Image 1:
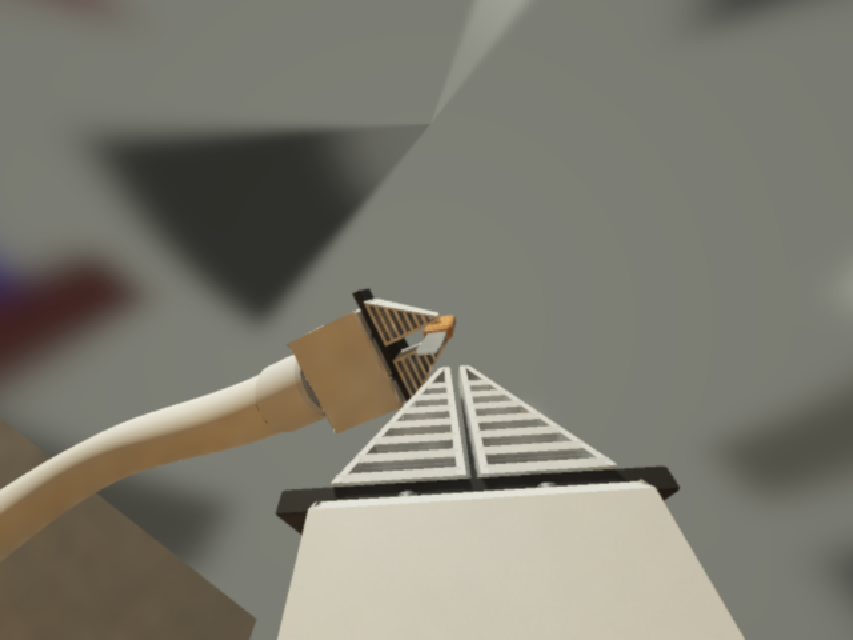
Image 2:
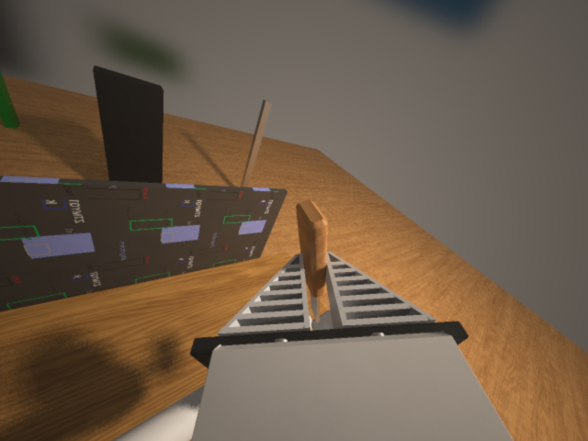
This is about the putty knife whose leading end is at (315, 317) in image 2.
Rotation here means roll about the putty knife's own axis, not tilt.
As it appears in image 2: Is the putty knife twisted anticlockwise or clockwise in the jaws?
anticlockwise
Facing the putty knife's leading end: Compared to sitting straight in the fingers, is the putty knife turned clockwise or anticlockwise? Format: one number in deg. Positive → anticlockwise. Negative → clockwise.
-17
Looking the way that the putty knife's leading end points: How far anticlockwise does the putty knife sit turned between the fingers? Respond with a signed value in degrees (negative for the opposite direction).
17
